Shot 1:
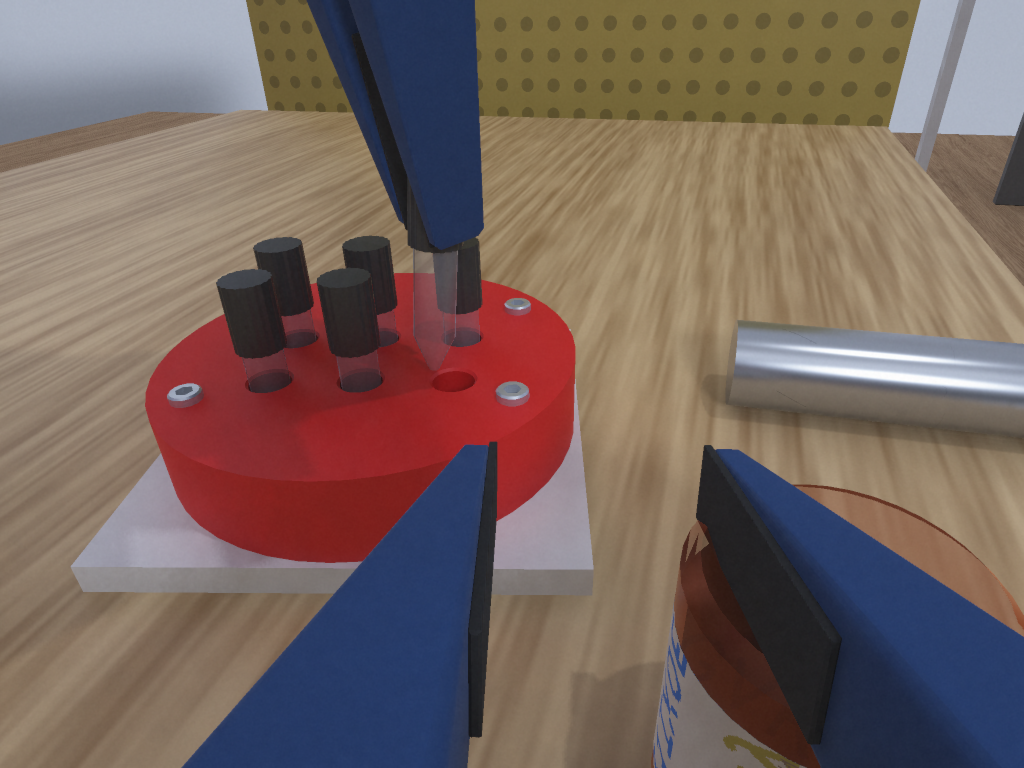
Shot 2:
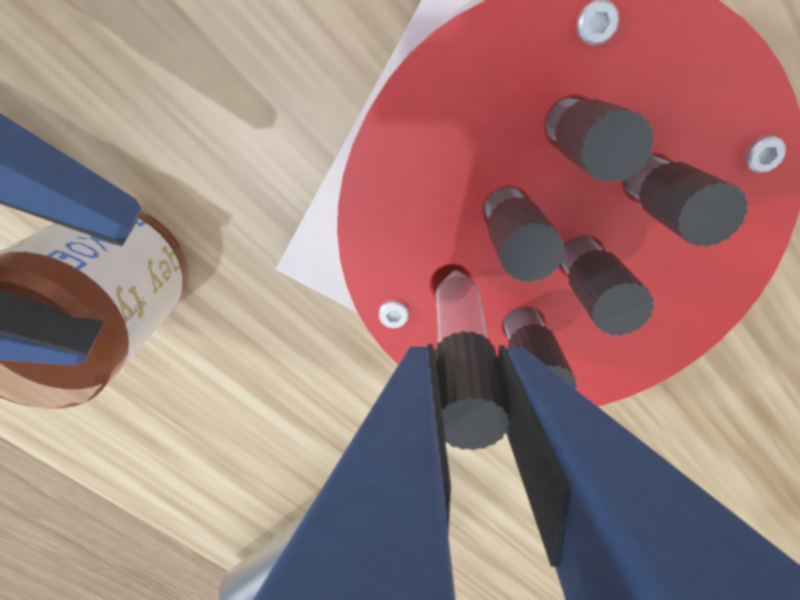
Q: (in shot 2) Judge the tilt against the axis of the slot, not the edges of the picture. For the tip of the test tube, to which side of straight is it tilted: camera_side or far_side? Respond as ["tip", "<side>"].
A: ["tip", "camera_side"]
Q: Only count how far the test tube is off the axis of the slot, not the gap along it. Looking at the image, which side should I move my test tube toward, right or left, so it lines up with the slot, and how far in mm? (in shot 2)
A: Left, 1.1 mm
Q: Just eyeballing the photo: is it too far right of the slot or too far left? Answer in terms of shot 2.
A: It's too far right.
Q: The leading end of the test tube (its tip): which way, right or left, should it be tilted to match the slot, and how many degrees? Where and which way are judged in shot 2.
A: Left, 2.6°
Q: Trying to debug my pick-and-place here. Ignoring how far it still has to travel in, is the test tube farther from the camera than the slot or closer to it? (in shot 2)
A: Closer
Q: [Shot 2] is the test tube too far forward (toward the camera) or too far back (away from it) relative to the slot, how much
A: too far forward, 3.7 mm
